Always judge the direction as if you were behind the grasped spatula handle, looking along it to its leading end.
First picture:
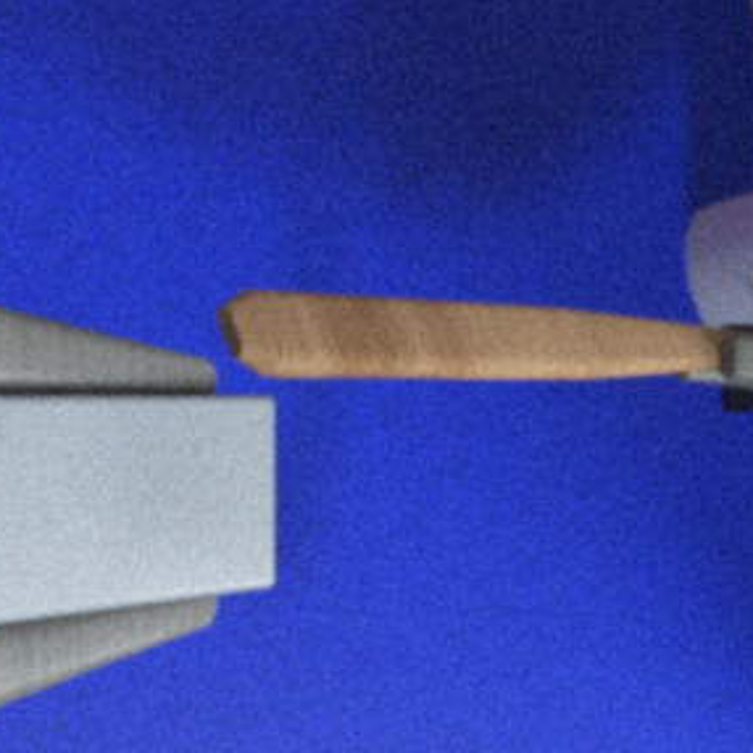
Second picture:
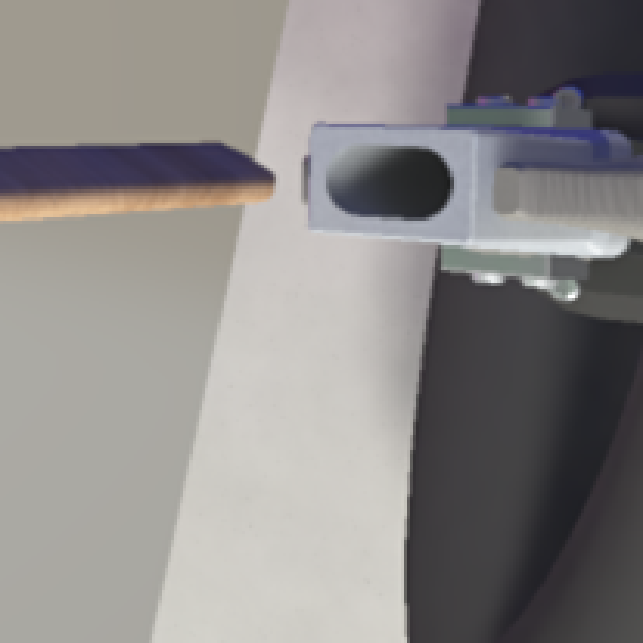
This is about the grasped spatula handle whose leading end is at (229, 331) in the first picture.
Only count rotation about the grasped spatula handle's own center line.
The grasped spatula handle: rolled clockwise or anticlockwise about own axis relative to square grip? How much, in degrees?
clockwise, 29°

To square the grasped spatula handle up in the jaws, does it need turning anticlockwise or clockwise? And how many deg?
anticlockwise, 29°
